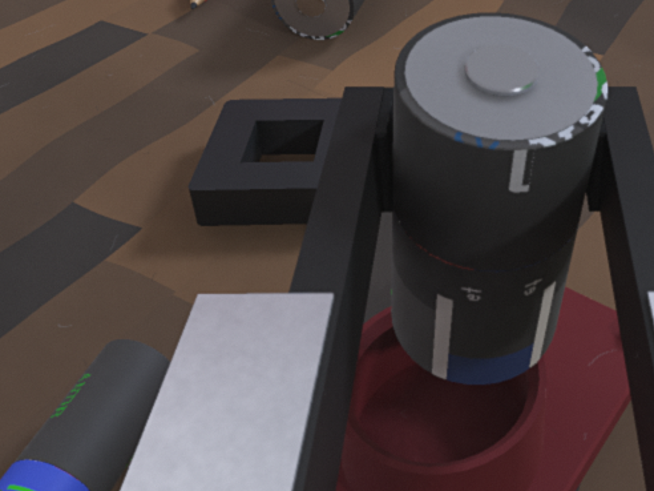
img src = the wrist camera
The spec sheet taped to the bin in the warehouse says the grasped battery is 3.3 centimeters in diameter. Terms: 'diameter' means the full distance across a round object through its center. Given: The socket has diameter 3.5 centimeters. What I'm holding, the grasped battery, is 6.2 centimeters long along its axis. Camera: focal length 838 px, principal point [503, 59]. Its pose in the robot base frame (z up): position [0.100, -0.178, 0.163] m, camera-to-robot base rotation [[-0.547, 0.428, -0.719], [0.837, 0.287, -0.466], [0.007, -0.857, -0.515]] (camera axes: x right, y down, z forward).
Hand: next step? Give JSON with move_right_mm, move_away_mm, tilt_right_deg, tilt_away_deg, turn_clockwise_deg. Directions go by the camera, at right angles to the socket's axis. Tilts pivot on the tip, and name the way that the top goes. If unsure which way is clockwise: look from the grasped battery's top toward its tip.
{"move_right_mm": -7.2, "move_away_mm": -7.7, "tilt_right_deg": -4, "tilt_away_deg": 8, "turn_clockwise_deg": 0}
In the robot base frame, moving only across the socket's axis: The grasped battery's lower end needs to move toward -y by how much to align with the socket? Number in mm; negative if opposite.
+1
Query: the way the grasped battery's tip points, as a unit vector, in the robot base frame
[-0.06, -0.14, -0.99]
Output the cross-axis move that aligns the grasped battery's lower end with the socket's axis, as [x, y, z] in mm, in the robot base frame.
[10.5, -1.1, 0.0]
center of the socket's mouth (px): [440, 374]
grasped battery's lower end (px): [474, 309]
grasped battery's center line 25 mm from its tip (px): [484, 226]
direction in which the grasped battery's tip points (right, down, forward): [-0.09, 0.78, 0.62]
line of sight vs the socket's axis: 38.6 degrees
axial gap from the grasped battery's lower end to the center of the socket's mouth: 9 mm
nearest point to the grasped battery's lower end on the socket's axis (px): [438, 342]
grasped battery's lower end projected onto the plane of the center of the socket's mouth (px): [475, 341]
